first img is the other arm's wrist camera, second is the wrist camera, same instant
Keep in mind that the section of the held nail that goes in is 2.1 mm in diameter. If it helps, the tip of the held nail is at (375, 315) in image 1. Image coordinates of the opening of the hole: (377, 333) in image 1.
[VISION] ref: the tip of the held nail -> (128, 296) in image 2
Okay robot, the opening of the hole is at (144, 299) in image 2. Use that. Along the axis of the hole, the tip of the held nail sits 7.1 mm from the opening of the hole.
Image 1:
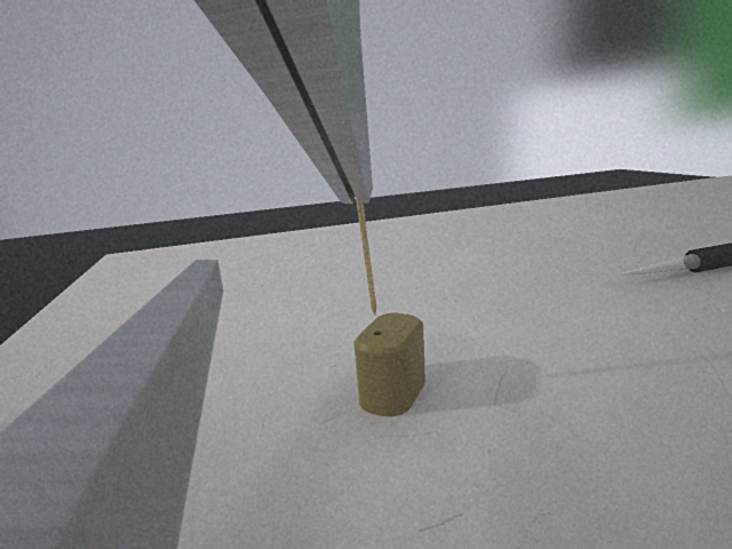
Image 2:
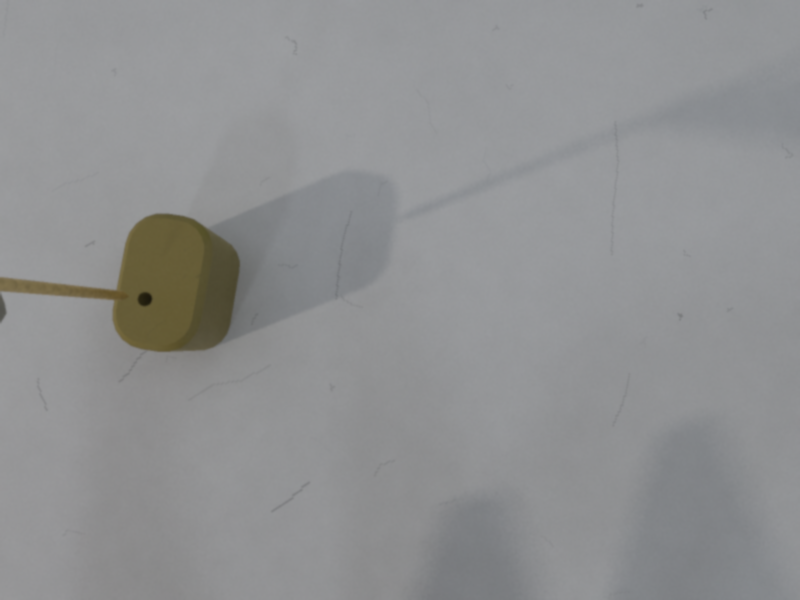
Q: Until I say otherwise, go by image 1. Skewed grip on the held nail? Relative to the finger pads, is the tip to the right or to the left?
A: right

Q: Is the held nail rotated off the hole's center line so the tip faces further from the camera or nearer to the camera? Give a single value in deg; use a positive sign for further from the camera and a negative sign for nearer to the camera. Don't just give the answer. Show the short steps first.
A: Tip at (375, 315)
30 mm back along its center line: (364, 235)
If it were straight, that would be at (369, 234)
The difference has a component of 0.4 px nearer to the camera
At about 0.68 px/mm, that's 0.4 / 0.68 = 0.6 mm
Its back end leans asin(0.6 / 30) = 1° that way, so its tip points further from the camera
So: 1

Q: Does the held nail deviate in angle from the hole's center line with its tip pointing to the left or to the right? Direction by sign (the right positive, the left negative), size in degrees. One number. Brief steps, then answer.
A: Tip at (375, 315)
30 mm back along its center line: (364, 235)
If it were straight, that would be at (369, 234)
The difference has a component of 5.0 px to the left
At about 2.96 px/mm, that's 5.0 / 2.96 = 1.7 mm
Its back end leans asin(1.7 / 30) = 3° that way, so its tip points to the right
So: 3

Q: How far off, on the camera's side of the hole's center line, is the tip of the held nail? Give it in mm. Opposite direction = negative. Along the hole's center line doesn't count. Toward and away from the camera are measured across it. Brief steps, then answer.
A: Image 1: tip at (375, 315), hole at (377, 333)
Image 2: tip at (128, 296), hole at (144, 299)
Let g be the gap along the axis, d the offset away from image 1's camera, and s the offset to the right in image 1
s ≈ -0.6 mm
In image 1 it looks 6.4 mm out along the axis: 0.9 g + 0.44 d = 6.4
In image 2 it looks 0.1 mm across the axis (down is positive): -0.88 d - 0.48 s = 0.1
Solving: g = 7.0 mm, d = 0.2 mm
So: -0.2
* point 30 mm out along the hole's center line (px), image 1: (372, 254)
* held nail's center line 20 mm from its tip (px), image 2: (71, 291)
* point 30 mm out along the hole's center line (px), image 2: (71, 285)
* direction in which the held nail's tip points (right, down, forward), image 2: [0.03, 0.06, 1.00]
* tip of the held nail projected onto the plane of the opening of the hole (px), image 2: (142, 299)
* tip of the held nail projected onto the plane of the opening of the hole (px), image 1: (376, 333)

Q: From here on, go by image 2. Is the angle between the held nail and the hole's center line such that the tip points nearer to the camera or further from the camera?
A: nearer

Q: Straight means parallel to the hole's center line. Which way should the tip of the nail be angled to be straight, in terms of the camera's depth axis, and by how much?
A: Away from the camera, 2°

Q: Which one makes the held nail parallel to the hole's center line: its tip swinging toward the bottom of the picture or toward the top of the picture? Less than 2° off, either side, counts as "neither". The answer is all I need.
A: down
